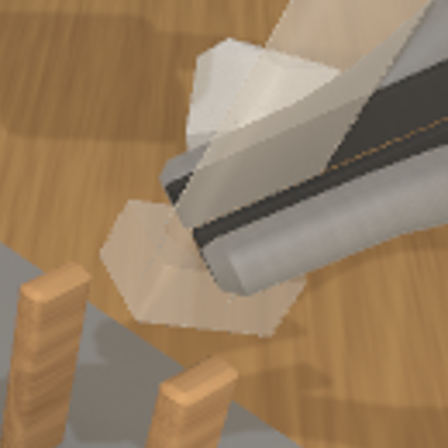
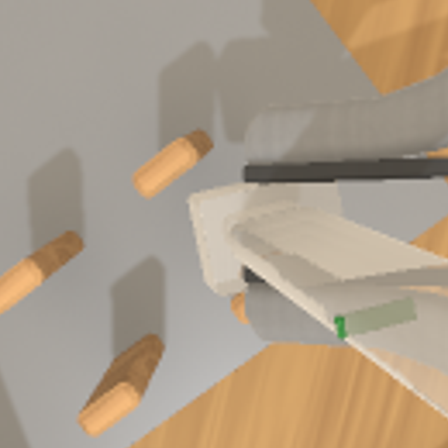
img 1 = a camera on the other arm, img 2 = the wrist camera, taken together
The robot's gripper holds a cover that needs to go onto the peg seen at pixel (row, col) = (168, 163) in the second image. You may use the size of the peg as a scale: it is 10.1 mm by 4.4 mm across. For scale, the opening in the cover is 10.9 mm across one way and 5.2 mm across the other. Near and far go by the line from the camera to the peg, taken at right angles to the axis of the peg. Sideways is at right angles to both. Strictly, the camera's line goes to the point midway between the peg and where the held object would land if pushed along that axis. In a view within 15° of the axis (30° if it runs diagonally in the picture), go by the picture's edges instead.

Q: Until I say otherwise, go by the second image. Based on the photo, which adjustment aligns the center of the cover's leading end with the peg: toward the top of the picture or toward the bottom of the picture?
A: up
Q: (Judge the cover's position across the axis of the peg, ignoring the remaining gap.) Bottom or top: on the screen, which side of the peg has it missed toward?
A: bottom
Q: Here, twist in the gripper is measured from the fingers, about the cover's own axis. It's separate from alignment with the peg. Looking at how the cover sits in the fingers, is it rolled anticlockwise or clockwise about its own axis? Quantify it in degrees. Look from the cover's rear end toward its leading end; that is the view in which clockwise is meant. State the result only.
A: 13.5 degrees anticlockwise
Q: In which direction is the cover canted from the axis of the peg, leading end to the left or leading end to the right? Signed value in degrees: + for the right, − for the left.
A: -15.5
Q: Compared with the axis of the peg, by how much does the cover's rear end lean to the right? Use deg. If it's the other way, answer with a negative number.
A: 15.5
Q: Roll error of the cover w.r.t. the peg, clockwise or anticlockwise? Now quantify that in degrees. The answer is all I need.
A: 26.0 degrees clockwise
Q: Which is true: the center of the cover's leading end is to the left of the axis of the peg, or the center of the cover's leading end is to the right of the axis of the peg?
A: right
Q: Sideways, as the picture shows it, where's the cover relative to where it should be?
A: Too far right
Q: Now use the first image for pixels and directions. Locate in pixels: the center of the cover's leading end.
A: (183, 295)
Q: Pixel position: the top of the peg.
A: (56, 276)
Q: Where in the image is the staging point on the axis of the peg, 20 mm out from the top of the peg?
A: (76, 142)
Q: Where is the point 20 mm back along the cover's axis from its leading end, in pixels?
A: (264, 159)
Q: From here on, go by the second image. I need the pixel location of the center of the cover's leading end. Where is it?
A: (260, 225)
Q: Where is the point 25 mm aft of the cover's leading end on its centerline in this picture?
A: (314, 254)
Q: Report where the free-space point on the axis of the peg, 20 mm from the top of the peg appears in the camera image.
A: (143, 182)
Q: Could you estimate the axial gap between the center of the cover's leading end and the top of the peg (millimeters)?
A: 3
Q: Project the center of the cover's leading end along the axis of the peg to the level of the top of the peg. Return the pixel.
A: (261, 222)
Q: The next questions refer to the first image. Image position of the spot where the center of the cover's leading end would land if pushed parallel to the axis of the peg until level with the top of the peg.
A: (178, 315)
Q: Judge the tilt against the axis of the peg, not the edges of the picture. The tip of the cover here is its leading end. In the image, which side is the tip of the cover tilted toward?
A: Left
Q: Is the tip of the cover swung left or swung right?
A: It's swung left.
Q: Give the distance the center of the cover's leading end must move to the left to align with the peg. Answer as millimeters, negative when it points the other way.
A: 15
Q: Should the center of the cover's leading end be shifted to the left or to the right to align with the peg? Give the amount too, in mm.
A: 15 mm left
